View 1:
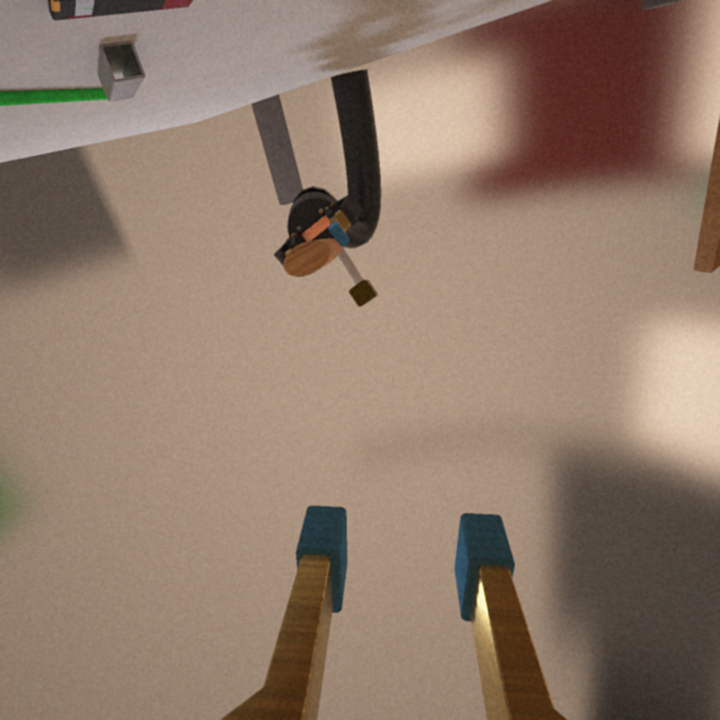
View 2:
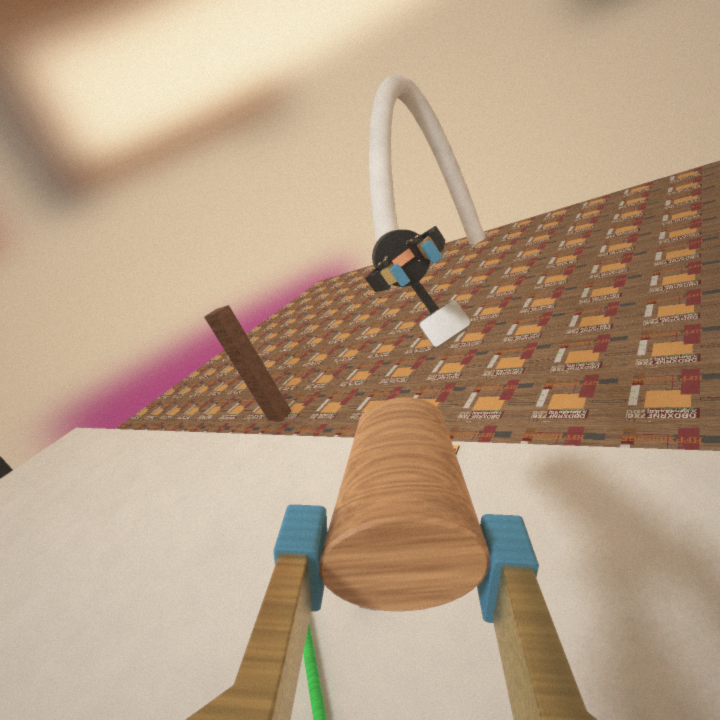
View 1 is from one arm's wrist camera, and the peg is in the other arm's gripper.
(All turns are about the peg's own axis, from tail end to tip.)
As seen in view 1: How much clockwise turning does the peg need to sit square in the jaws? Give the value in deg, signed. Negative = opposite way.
-9
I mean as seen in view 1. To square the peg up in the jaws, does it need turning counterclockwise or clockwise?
Counterclockwise
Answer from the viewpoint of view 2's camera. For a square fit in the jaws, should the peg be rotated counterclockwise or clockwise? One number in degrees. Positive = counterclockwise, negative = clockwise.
-9
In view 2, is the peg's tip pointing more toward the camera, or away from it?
Away
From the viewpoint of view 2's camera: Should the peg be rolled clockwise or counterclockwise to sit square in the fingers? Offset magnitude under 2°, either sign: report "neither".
Clockwise
